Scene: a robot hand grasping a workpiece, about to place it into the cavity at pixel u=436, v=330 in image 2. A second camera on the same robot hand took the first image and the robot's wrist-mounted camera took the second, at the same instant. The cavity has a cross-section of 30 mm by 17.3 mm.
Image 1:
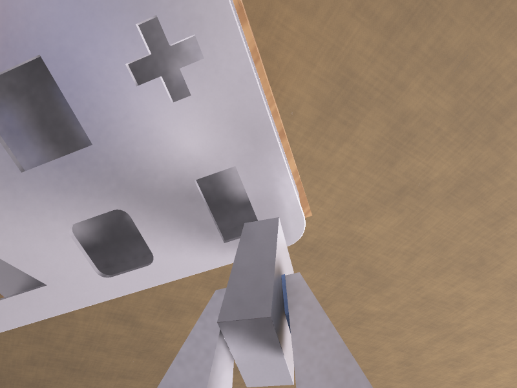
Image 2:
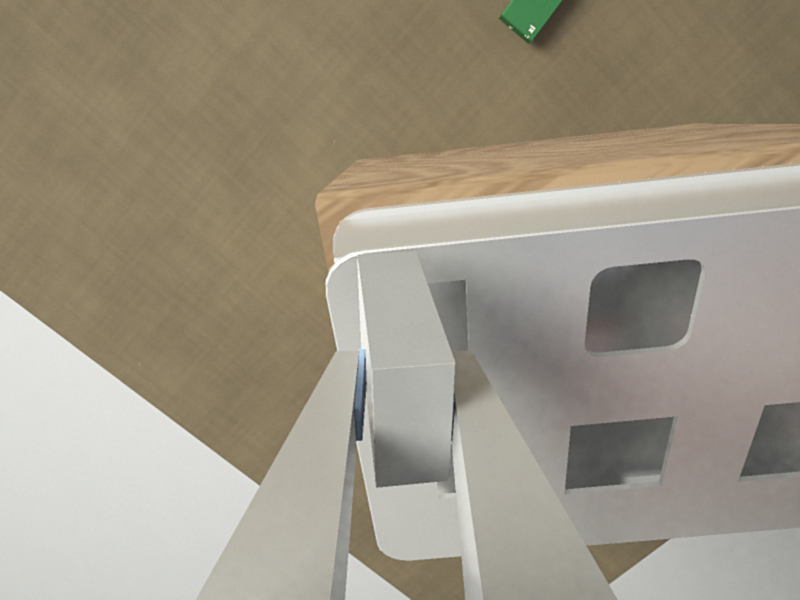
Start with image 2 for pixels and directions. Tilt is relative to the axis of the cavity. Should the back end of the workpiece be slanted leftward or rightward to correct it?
It should be slanted leftward.
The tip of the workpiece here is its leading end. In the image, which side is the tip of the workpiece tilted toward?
Left
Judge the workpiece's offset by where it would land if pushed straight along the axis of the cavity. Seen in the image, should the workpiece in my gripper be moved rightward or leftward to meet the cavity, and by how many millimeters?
Rightward, 11.5 mm
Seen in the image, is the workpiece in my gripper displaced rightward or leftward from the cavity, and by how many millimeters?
Leftward, 11.5 mm
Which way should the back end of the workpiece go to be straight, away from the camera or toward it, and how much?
Away from the camera, 3 degrees.
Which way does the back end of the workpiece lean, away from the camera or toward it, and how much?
Toward the camera, 3 degrees.
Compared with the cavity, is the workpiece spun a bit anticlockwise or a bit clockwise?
clockwise
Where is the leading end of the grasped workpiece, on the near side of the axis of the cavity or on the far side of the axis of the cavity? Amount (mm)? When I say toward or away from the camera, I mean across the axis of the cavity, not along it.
near side, 17.1 mm
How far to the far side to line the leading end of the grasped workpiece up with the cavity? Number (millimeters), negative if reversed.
17.1
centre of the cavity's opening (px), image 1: (229, 206)
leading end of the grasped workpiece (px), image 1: (270, 248)
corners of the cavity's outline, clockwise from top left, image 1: (194, 180), (235, 166), (262, 231), (224, 243)
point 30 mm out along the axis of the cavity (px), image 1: (217, 247)
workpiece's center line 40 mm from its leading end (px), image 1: (259, 343)
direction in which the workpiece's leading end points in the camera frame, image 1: [0.09, -0.45, 0.89]
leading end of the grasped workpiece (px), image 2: (387, 302)
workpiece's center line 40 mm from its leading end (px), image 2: (410, 416)
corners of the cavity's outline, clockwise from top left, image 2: (398, 286), (466, 279), (470, 370), (409, 376)
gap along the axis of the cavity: 10.7 mm
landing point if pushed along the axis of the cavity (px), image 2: (387, 279)
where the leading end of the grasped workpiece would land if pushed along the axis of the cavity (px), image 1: (269, 234)
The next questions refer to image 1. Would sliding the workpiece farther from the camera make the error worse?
Yes
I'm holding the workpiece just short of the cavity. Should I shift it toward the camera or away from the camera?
I should shift it toward the camera.
